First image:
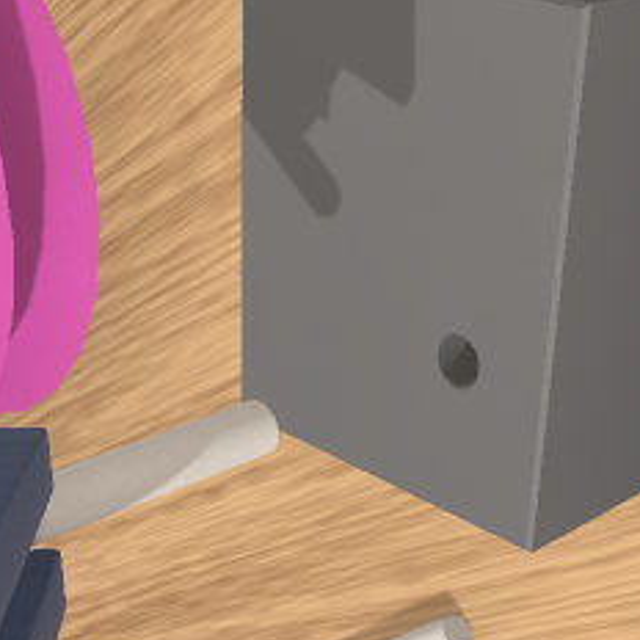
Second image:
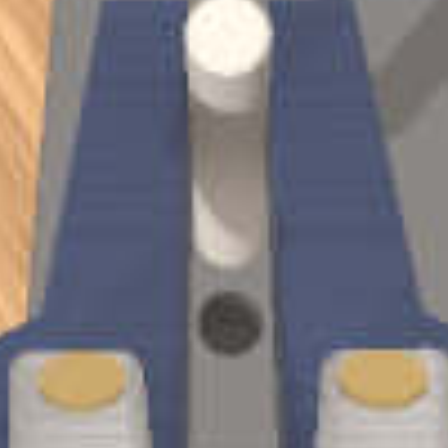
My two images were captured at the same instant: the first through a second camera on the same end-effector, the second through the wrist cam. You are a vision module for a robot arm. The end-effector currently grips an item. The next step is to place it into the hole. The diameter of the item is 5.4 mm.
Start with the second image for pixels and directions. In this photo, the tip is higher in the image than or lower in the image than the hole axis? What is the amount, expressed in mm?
higher, 2.7 mm
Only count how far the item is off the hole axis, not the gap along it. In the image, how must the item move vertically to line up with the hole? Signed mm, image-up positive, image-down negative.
-2.7 mm
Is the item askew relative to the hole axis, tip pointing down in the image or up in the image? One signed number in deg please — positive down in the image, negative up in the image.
2
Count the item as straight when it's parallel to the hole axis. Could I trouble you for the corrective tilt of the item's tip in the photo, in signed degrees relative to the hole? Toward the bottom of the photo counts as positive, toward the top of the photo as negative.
-2°
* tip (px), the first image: (262, 425)
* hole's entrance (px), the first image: (456, 361)
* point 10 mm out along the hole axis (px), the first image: (391, 388)
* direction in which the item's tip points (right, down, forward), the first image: [0.73, -0.31, 0.61]
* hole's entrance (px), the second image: (230, 322)
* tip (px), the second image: (229, 235)
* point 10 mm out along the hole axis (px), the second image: (230, 302)
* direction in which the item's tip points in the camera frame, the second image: [0.03, 0.38, 0.92]
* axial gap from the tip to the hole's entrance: 25.1 mm
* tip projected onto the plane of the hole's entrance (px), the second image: (229, 292)
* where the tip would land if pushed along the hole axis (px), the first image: (437, 355)
